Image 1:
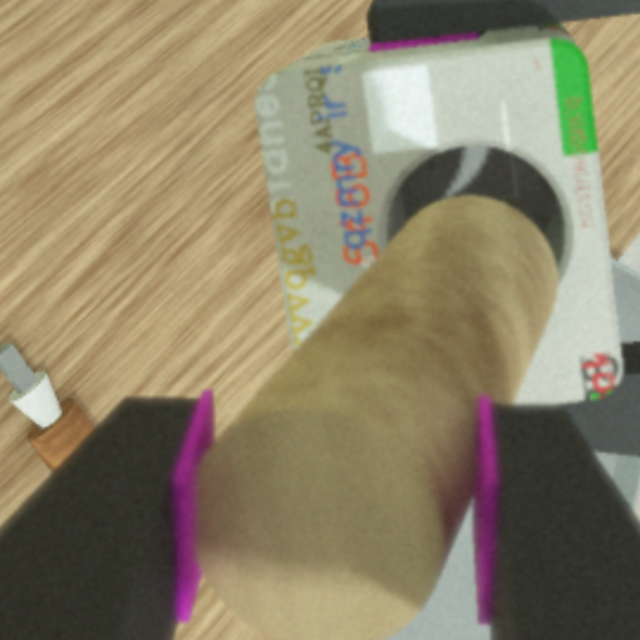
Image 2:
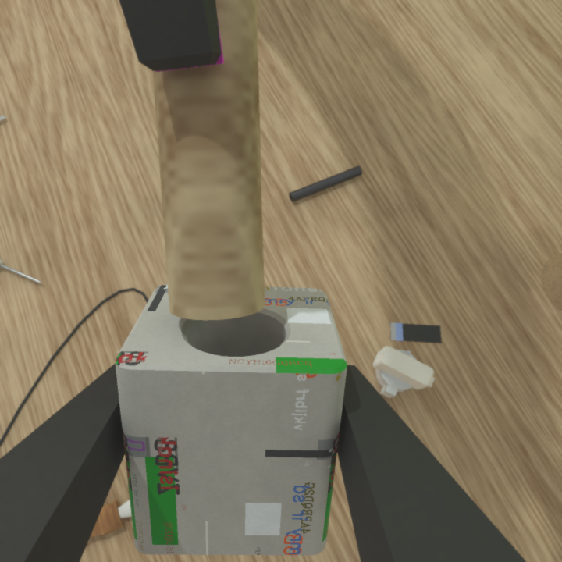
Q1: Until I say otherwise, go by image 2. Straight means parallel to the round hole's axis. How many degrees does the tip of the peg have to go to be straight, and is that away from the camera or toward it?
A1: 11°, away from the camera

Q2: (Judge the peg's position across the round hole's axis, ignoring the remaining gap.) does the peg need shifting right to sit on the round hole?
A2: yes

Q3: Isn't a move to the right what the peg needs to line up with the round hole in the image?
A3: Yes

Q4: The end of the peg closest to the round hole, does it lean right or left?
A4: It leans right.

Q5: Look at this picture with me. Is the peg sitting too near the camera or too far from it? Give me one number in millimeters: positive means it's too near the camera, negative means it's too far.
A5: -1 mm

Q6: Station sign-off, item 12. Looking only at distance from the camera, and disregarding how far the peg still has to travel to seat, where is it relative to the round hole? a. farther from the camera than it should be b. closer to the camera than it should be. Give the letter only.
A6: a

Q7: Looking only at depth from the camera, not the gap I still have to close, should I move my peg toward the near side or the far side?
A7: Toward the near side.
